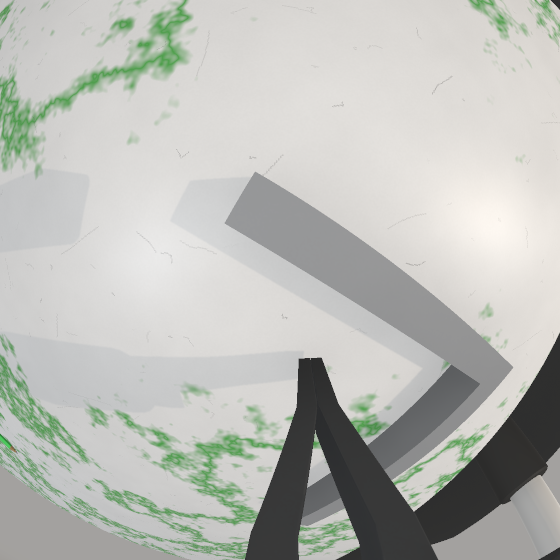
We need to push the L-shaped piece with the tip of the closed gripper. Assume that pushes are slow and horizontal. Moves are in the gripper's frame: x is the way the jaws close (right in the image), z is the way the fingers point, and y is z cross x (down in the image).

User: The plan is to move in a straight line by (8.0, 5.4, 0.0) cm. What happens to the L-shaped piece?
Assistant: It slides along with almost no turn.

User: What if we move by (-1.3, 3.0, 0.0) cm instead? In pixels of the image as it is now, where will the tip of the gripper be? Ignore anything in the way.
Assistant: (279, 422)
